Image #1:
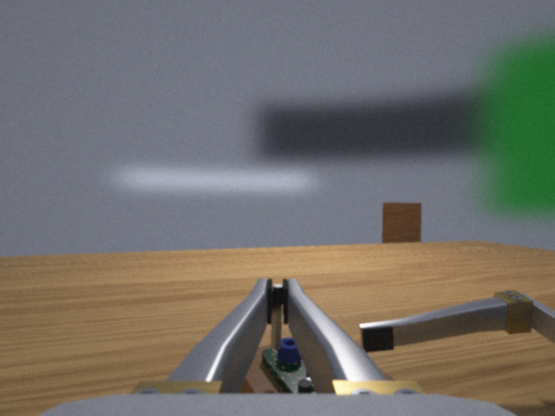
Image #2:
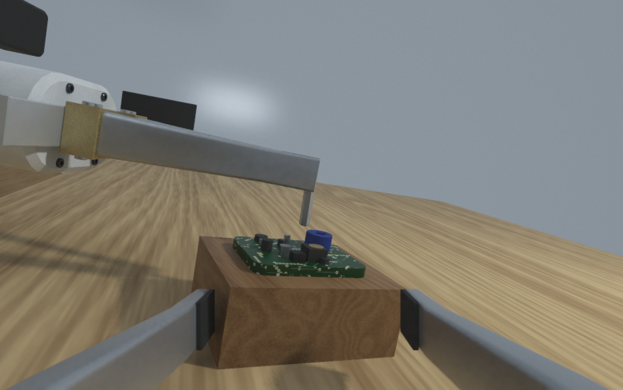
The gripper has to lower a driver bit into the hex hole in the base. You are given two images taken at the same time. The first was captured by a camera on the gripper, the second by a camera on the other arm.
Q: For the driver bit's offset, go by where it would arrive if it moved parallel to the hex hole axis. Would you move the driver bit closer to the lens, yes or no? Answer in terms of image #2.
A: Yes
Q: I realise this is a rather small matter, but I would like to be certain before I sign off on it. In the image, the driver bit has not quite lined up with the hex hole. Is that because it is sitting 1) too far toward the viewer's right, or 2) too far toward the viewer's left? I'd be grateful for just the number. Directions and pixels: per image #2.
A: 2
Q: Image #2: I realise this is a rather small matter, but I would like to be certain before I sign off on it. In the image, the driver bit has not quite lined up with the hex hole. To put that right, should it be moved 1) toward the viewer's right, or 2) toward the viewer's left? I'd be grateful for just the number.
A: 1
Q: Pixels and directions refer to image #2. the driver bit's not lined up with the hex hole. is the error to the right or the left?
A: to the left
